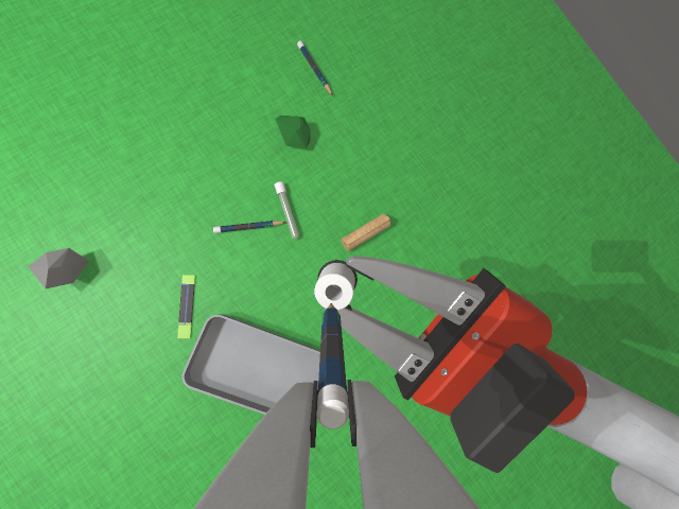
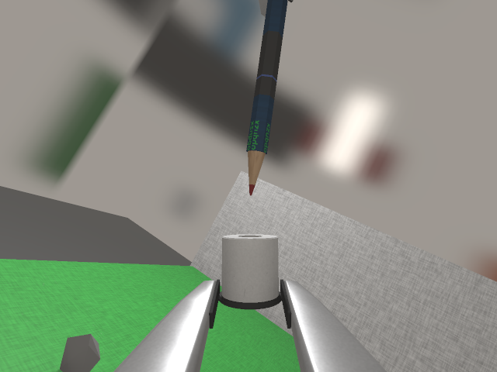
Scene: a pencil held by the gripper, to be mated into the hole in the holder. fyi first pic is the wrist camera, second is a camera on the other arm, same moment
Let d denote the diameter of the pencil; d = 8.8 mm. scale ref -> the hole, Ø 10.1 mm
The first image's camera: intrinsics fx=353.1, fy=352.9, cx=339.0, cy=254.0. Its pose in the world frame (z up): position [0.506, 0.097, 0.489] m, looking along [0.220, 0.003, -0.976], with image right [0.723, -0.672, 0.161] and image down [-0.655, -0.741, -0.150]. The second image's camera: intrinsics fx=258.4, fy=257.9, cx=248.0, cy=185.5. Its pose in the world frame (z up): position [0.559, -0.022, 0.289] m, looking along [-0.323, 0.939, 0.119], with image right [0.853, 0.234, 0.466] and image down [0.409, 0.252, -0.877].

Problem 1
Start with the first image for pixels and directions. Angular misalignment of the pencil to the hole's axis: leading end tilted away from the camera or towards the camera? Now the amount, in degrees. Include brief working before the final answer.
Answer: If it were straight, the pencil would be seen about 24° from end-on
It's seen about 18° from end-on
Its rear end leans 24 - 18 = 6° towards the camera, so its leading end points away from the camera
=> away, 6°
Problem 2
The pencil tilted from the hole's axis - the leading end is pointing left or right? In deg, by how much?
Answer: left, 5°
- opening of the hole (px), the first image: (333,292)
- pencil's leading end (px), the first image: (331,303)
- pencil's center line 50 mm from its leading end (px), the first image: (331,342)
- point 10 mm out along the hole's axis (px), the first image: (332,299)
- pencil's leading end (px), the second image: (250,195)
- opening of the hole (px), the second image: (250,236)
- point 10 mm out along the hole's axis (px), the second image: (250,211)
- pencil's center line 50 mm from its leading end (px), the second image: (266,81)
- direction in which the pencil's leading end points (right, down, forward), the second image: [-0.14, 0.99, -0.07]
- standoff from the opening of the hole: 16.8 mm
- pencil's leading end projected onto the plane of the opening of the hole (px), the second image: (250,236)
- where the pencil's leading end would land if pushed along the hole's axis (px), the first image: (334,292)
